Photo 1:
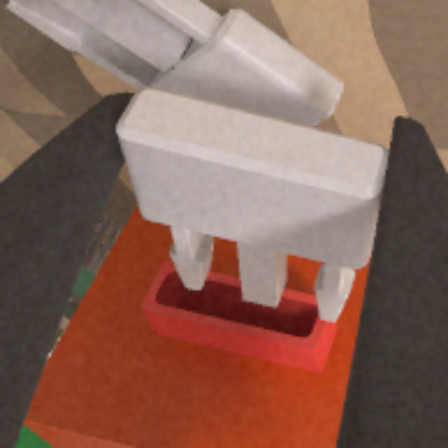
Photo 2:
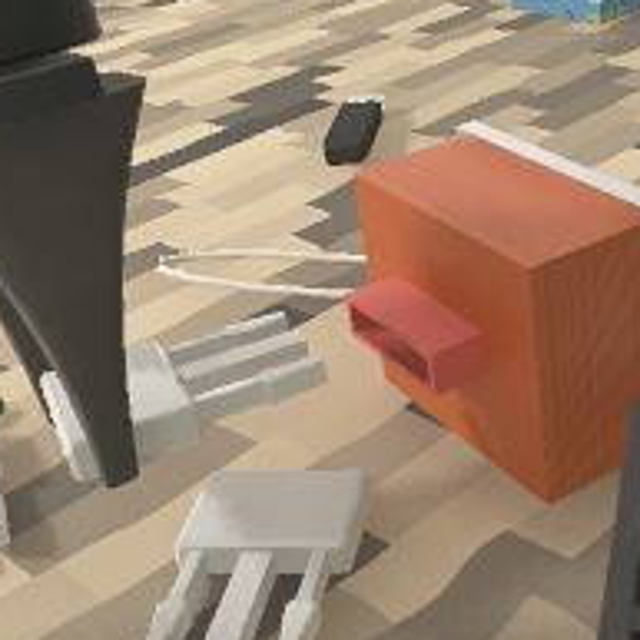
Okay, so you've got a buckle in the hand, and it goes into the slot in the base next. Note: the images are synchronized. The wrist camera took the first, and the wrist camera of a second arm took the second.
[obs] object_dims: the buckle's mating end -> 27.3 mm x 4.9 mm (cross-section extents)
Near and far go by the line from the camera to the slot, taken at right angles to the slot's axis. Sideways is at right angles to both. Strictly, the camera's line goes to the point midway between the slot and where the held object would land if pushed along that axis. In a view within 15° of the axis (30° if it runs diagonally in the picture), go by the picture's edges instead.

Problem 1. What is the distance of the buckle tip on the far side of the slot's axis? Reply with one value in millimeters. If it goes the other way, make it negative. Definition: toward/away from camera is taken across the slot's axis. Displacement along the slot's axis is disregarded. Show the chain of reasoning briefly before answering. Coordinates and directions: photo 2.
Photo 2: tip at x=304, y=345, slot at x=388, y=343
Photo 1: tip at x=265, y=291, slot at x=237, y=304
Let g be the gap along the axis, d the offset away from photo 2's camera, and s the offset downward in photo 2
s ≈ -5.6 mm
In photo 2 it looks 14.6 mm out along the axis: 0.92 g + 0.39 d + 0.01 s = 14.6
In photo 1 it looks 4.5 mm across the axis (right is positive): 0.98 d + 0.21 s = 4.5
Solving: g = 13.5 mm, d = 5.8 mm
So: 5.8
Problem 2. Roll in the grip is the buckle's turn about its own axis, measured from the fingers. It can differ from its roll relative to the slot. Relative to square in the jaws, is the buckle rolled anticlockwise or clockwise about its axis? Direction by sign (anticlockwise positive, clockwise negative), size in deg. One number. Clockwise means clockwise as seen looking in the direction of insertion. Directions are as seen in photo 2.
-6
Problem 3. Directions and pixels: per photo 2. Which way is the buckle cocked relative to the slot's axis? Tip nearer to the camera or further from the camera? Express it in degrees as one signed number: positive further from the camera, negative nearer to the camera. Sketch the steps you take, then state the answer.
If it were straight, the buckle would be seen about 71° from end-on
It's seen about 78° from end-on
Its tail end leans 78 - 71 = 7° further from the camera, so its tip points nearer to the camera
So: -7
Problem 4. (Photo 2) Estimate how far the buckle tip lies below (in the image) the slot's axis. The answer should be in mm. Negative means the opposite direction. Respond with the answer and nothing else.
-5.6
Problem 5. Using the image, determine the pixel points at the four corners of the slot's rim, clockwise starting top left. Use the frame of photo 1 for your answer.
x=168, y=270, x=321, y=306, x=309, y=339, x=152, y=302
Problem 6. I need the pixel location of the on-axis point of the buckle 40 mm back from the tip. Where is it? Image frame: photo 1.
x=258, y=160
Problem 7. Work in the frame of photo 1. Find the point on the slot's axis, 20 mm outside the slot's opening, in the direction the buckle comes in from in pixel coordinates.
x=214, y=251
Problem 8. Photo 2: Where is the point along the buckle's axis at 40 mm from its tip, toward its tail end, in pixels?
x=86, y=417
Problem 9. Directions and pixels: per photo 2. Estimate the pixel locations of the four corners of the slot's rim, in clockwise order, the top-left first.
x=349, y=302, x=427, y=358, x=430, y=387, x=353, y=330
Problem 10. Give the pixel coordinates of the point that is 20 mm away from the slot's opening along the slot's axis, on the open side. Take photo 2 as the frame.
x=292, y=382
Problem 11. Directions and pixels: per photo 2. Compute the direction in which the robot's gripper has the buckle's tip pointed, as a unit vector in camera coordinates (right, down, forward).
[0.87, -0.29, 0.39]
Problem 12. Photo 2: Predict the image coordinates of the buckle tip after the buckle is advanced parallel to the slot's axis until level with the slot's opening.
x=366, y=320
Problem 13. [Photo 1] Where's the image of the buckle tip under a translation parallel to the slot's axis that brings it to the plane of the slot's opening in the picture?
x=276, y=323
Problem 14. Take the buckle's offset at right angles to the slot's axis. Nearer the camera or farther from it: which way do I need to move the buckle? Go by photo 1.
Farther from it.
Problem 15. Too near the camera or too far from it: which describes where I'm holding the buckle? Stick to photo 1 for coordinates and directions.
Too near the camera.
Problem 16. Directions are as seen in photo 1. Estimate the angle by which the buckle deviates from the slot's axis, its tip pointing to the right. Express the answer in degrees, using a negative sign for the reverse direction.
-6
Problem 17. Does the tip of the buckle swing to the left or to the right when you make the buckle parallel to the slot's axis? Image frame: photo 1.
Right
